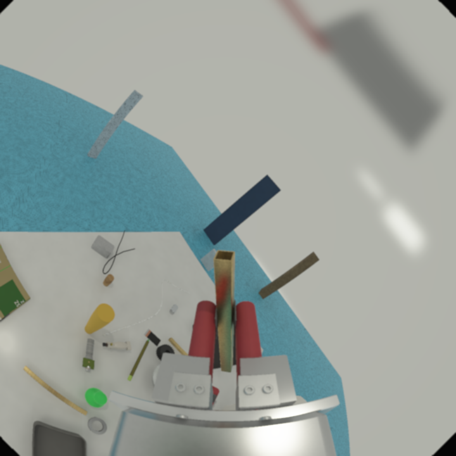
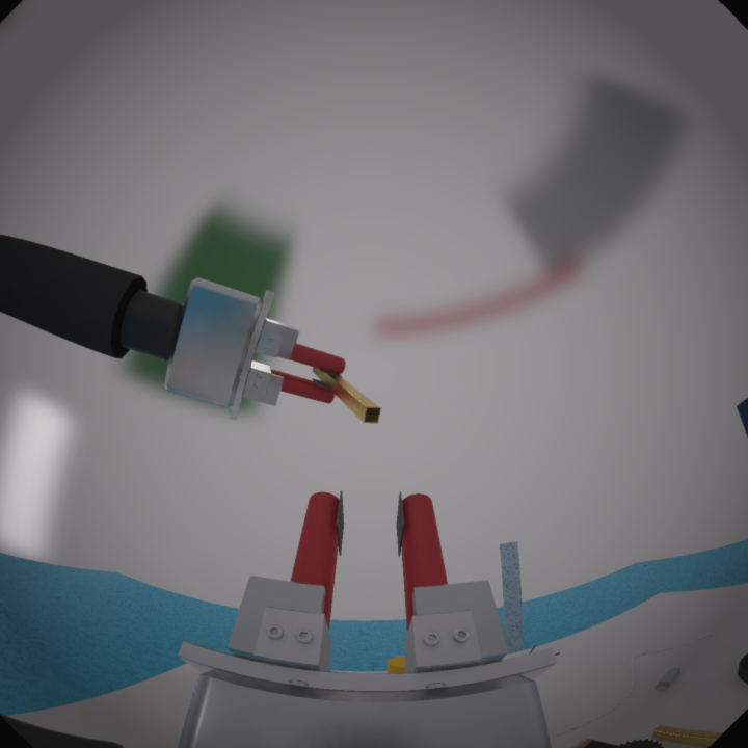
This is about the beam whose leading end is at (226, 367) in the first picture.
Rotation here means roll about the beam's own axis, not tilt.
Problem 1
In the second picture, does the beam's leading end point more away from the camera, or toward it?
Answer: Toward

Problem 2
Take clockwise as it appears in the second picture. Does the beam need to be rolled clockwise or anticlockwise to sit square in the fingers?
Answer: Clockwise
